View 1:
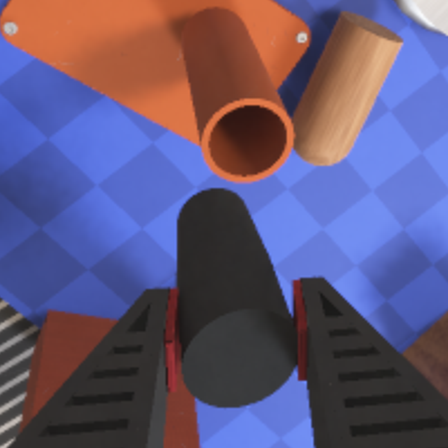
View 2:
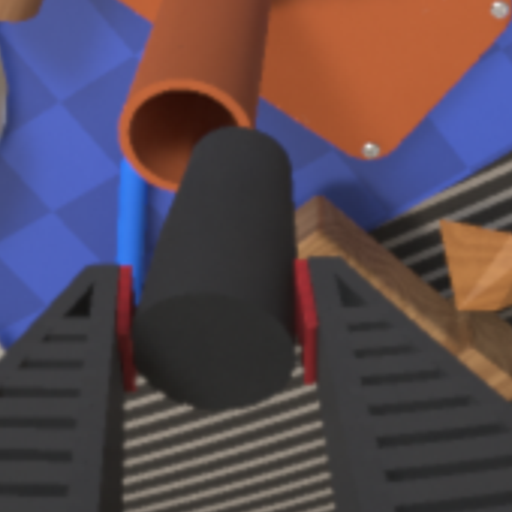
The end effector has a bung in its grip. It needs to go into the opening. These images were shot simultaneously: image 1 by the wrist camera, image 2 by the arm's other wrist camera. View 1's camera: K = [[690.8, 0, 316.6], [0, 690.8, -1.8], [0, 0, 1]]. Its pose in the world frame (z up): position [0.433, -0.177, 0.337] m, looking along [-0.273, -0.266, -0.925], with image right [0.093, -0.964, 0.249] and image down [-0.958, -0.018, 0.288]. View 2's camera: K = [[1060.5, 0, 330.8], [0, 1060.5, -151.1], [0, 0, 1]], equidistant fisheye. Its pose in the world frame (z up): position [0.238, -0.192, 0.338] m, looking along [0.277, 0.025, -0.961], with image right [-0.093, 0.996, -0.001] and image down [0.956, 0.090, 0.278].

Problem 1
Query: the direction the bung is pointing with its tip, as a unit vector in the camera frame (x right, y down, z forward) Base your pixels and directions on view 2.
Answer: [0.01, -0.28, 0.96]
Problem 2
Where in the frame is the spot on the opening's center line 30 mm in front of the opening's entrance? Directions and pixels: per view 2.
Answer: [162, 234]
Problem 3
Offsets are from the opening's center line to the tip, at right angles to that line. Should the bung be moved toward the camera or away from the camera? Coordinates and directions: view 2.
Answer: away from the camera
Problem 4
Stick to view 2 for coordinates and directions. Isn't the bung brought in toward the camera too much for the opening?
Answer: Yes
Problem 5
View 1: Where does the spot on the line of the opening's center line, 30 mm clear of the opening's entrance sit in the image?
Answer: [269, 203]
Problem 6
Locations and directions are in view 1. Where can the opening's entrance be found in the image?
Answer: [248, 141]
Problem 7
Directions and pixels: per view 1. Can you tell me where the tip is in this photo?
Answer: [212, 219]
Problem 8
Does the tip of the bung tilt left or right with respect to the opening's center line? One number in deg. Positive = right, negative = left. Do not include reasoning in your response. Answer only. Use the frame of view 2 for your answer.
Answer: 1
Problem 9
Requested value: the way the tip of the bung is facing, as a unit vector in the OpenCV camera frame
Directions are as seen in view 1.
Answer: [-0.26, -0.28, 0.92]
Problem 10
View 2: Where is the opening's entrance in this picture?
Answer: [185, 138]
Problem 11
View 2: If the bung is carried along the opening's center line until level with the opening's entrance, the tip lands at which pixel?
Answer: [249, 104]
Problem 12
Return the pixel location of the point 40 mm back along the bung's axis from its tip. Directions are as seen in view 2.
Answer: [214, 334]
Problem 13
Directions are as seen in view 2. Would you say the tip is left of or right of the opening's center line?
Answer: right
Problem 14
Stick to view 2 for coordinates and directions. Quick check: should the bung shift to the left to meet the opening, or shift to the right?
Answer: It should shift to the left.
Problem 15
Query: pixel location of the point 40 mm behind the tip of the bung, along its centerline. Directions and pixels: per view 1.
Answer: [238, 342]
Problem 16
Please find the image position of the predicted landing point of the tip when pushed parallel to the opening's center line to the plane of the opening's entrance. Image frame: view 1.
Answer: [204, 172]
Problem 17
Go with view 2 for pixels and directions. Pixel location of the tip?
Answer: [240, 169]
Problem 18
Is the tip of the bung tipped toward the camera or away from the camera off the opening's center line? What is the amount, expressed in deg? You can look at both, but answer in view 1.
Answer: 0 degrees
